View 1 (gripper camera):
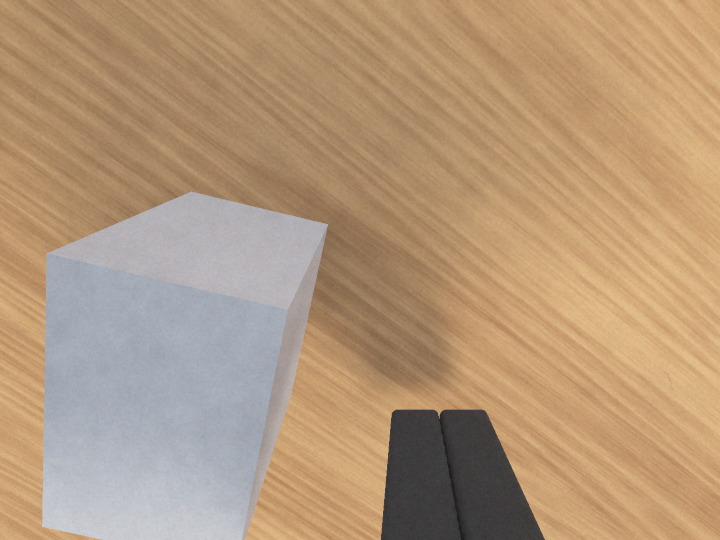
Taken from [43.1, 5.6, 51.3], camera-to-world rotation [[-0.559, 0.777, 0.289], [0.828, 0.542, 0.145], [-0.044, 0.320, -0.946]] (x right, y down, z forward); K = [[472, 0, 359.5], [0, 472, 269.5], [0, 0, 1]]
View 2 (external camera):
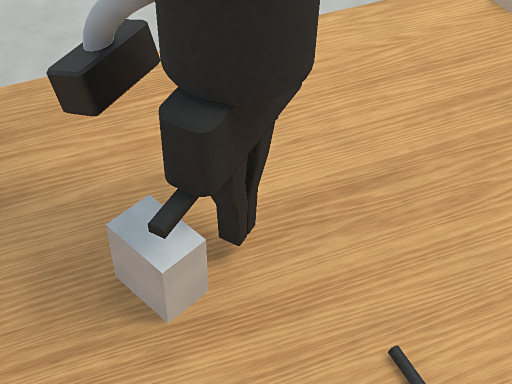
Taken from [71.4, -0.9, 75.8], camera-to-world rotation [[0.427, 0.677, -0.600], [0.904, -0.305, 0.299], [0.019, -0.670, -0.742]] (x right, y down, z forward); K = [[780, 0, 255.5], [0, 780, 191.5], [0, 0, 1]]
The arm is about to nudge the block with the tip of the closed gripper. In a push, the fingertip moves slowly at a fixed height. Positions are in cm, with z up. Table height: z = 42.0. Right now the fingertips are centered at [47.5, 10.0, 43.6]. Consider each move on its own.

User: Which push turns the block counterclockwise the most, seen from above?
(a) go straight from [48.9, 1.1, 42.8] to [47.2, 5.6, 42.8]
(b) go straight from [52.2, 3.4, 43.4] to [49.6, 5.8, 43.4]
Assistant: (b)

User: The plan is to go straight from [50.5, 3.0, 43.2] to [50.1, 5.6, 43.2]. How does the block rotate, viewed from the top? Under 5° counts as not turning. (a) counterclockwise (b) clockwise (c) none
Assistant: a

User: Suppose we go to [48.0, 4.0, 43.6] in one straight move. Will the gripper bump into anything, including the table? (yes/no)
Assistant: yes

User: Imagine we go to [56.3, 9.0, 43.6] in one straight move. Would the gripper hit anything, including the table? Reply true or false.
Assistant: false

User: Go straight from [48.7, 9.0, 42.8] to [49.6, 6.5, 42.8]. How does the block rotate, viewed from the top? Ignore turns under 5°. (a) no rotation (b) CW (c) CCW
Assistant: b
